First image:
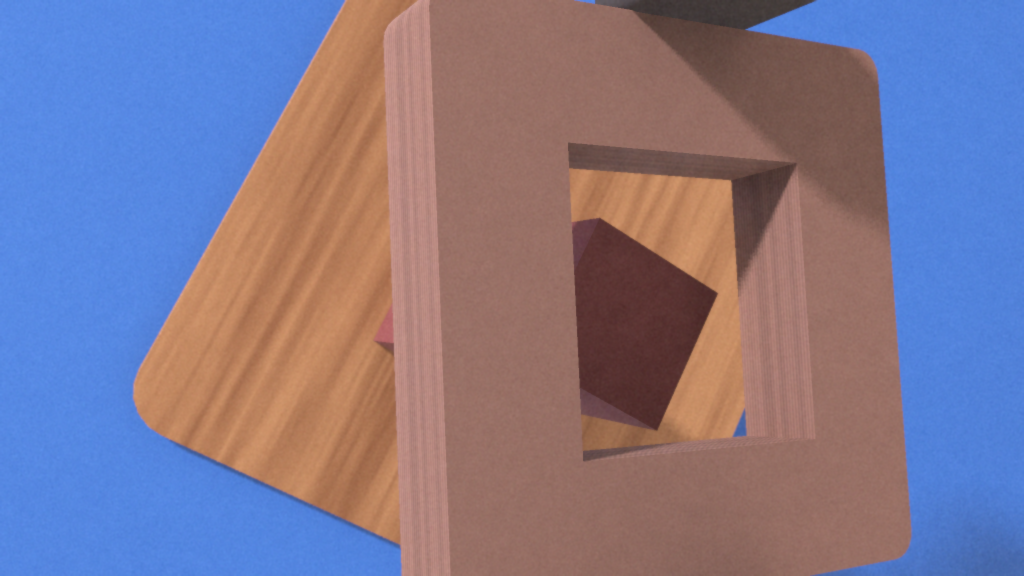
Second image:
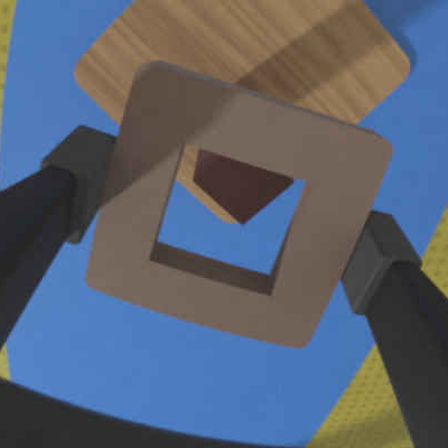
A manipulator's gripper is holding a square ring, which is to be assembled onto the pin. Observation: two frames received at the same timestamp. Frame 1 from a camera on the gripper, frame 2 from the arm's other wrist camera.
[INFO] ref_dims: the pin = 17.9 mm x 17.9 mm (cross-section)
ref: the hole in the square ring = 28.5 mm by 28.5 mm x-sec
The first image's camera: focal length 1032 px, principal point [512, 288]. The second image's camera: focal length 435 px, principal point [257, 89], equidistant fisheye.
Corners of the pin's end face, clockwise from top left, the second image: [192, 181], [245, 134], [294, 182], [242, 225]
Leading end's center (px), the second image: [231, 208]
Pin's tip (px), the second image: [243, 182]
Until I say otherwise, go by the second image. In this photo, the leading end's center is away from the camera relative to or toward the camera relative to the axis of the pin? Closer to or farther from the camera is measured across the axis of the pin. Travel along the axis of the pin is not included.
Away
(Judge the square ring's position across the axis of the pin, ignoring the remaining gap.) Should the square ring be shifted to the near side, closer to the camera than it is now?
Yes
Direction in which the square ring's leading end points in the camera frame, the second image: [-0.02, -0.11, 0.99]
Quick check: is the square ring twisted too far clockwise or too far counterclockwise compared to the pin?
counterclockwise
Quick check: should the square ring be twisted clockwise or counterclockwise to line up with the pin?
clockwise
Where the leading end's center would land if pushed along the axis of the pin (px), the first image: [599, 307]
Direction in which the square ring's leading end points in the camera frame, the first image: [-0.50, 0.09, 0.86]
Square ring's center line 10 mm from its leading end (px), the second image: [229, 225]
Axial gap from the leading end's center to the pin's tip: 8 mm
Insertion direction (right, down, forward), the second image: [-0.06, -0.24, 0.97]
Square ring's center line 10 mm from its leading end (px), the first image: [698, 299]
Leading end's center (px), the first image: [635, 307]
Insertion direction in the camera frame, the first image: [-0.40, 0.01, 0.92]
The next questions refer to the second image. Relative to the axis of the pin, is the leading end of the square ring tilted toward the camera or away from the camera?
Away
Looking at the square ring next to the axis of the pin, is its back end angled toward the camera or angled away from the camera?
Toward
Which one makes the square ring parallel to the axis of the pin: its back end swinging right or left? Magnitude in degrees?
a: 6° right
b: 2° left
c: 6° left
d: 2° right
d
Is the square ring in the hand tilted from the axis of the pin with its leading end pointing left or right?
Right
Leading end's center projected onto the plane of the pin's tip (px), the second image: [231, 192]
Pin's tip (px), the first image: [628, 325]
